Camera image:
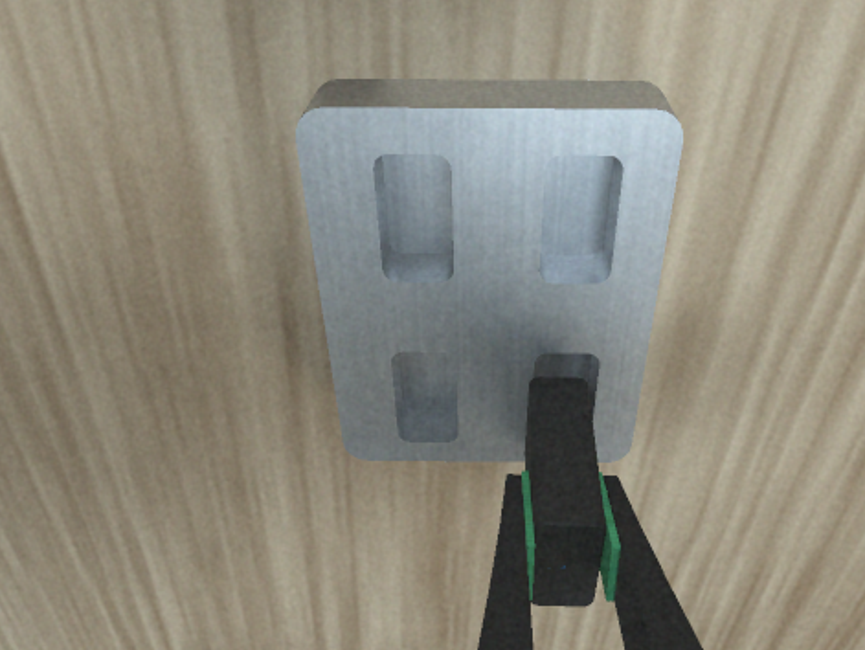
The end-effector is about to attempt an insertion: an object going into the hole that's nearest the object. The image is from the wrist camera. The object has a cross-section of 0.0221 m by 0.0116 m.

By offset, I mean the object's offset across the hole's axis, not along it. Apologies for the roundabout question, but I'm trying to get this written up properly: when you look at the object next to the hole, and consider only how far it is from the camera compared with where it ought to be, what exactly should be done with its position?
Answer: Move it closer to the camera

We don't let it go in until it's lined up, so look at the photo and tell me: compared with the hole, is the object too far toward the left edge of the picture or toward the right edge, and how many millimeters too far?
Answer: Toward the left edge, 2.1 mm

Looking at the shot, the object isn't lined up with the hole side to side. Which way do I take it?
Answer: Right

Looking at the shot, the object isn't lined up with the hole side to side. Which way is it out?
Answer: Left
